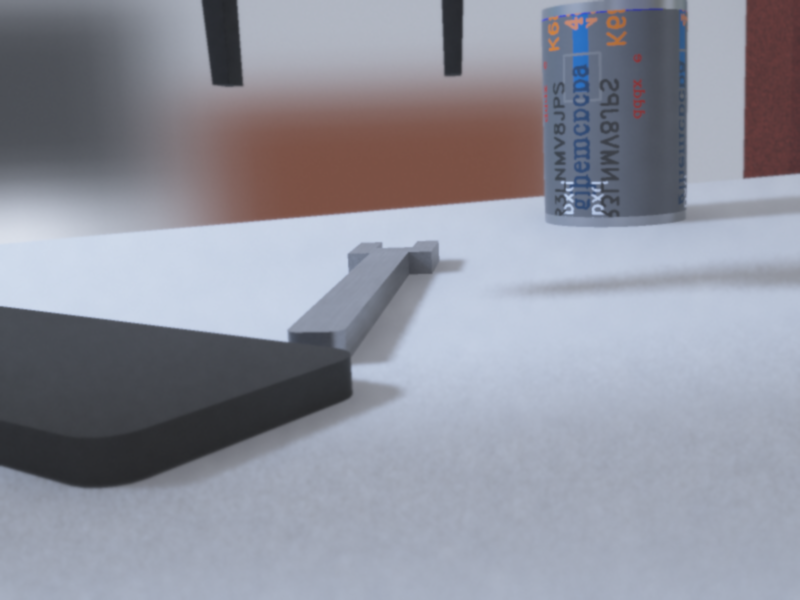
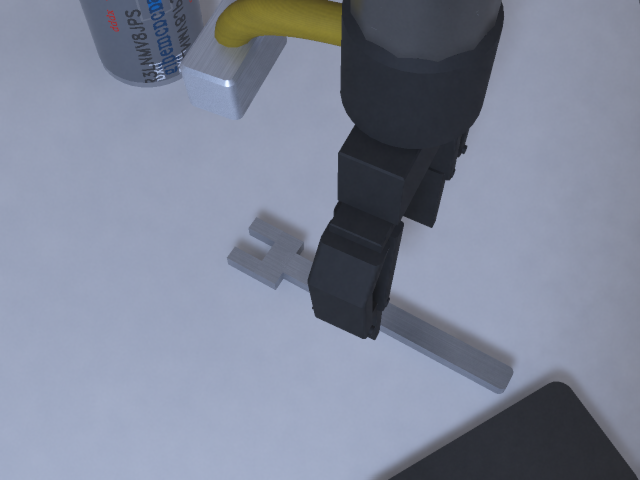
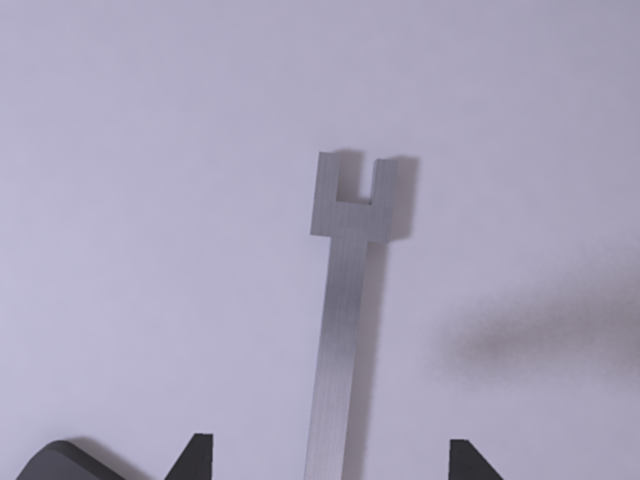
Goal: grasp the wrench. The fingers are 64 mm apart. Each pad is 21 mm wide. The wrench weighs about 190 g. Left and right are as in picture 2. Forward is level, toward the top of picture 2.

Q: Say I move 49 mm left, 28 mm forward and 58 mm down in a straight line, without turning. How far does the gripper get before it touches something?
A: All the way
